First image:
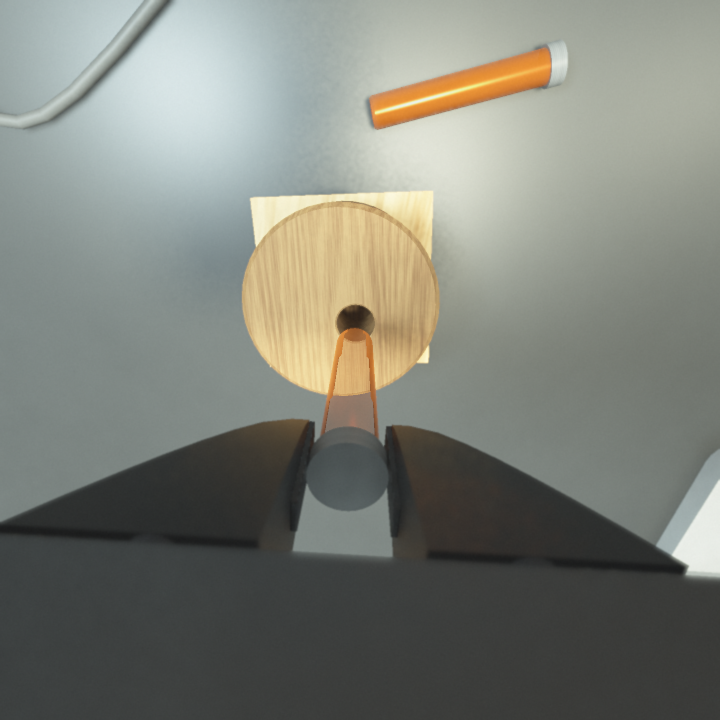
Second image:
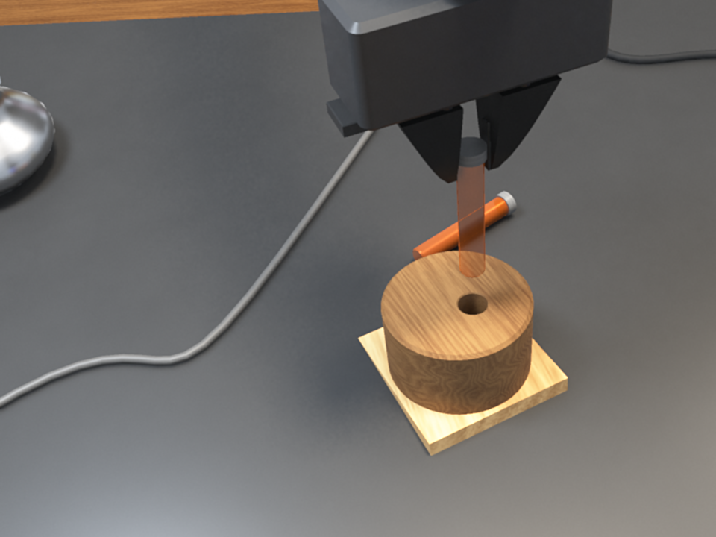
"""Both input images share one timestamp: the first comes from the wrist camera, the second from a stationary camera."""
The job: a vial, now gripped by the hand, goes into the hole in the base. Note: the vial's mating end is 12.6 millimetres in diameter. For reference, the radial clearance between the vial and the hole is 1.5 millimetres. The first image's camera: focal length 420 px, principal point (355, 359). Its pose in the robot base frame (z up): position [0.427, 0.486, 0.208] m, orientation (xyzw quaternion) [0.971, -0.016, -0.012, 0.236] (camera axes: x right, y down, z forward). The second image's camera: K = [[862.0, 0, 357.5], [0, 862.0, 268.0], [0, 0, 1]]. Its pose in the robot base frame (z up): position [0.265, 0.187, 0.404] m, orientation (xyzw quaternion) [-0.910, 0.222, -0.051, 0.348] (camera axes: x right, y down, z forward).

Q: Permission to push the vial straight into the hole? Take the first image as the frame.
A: Yes. It's lined up and straight, so push it straight in.
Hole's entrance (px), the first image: (355, 323)
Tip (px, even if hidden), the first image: (354, 344)
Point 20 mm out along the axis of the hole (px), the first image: (354, 339)
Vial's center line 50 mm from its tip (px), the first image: (350, 413)
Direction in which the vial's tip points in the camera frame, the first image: [0.02, -0.36, 0.93]
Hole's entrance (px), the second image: (472, 303)
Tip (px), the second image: (472, 269)
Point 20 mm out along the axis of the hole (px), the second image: (472, 275)
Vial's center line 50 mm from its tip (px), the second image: (470, 191)
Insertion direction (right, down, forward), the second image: [0.11, 0.72, 0.68]
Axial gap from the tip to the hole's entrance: 24.5 mm
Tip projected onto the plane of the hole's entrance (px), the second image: (473, 303)
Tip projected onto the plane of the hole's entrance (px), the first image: (355, 324)
